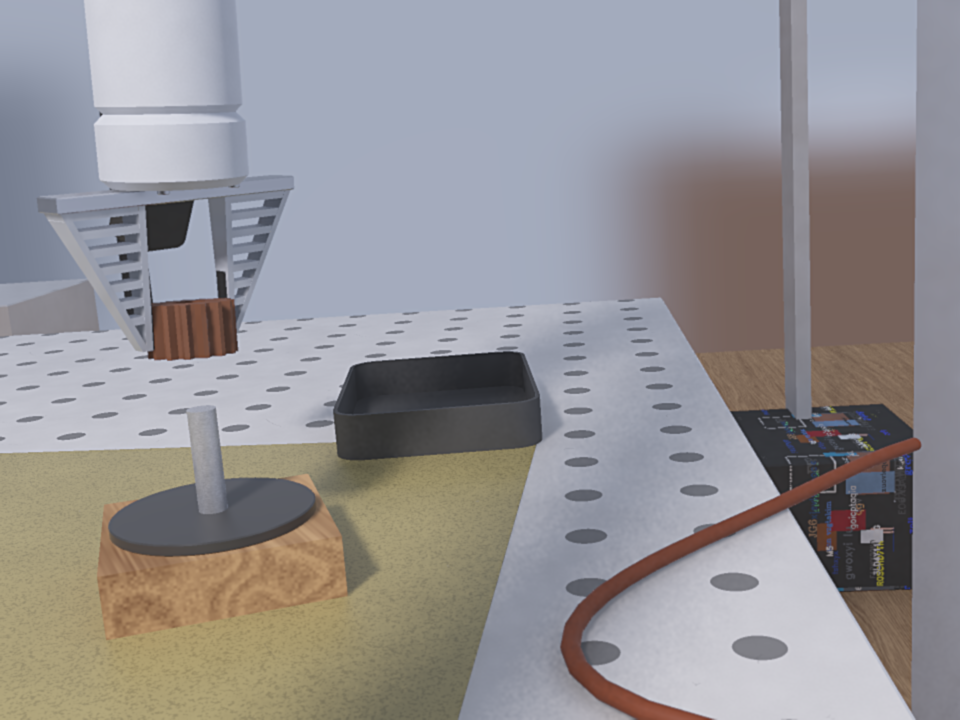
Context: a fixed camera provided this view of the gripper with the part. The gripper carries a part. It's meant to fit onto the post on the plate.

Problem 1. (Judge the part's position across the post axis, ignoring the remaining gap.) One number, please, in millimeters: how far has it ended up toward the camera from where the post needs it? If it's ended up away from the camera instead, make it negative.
-5.2 mm
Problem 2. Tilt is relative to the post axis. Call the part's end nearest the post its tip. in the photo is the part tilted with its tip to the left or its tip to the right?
left
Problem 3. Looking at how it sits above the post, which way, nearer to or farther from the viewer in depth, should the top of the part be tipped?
Toward the viewer
